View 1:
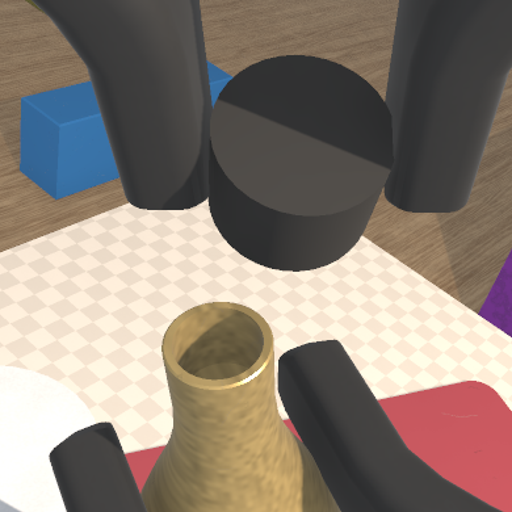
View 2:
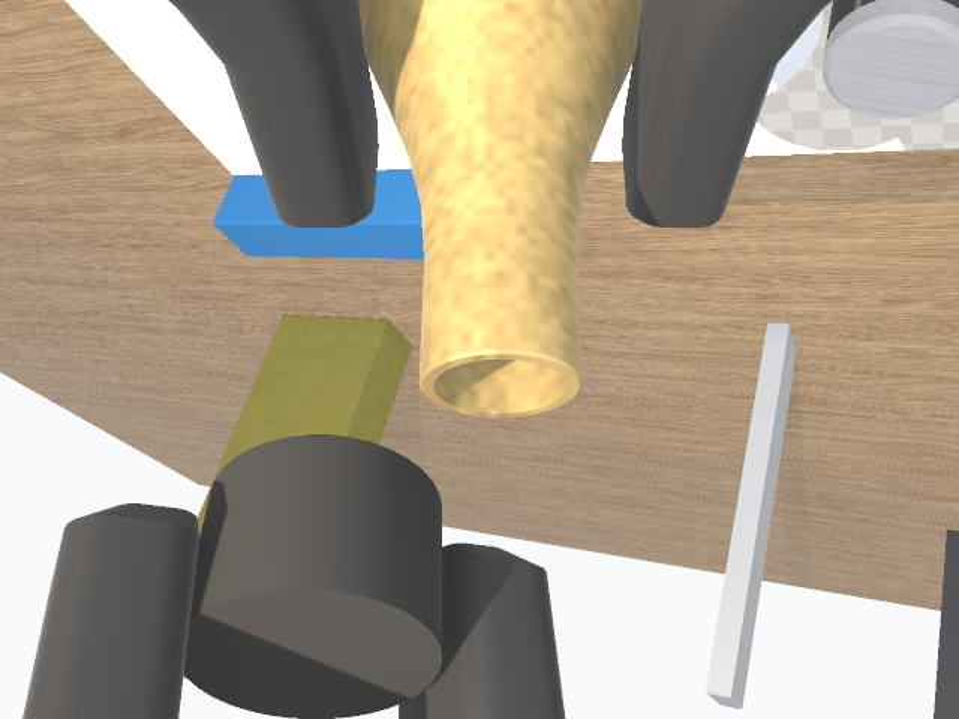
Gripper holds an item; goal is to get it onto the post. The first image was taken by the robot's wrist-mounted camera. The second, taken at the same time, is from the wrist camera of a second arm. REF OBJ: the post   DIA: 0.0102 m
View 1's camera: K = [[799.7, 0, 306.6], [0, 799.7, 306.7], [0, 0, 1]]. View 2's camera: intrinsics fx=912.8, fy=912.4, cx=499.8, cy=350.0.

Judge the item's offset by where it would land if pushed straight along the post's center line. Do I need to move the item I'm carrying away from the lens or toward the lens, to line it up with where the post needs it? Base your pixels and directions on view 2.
I need to move it toward the lens.

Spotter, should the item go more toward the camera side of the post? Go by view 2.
Yes

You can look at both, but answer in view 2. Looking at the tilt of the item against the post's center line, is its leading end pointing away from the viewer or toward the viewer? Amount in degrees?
away, 20.5 deg

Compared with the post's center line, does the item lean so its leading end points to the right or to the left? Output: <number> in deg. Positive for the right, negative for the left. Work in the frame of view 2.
-0.5

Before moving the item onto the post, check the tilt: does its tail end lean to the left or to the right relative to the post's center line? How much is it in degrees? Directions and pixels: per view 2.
right, 0.5 deg
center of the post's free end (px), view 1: (217, 342)
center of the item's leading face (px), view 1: (289, 198)
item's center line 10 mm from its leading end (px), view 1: (302, 142)
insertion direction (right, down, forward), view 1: [-0.02, 0.65, 0.76]
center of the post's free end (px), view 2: (500, 388)
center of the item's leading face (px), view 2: (328, 507)
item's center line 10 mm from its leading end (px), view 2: (313, 637)
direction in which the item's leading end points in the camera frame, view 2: [-0.05, -0.69, 0.72]
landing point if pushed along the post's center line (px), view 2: (333, 444)
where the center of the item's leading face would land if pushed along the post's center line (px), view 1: (289, 232)
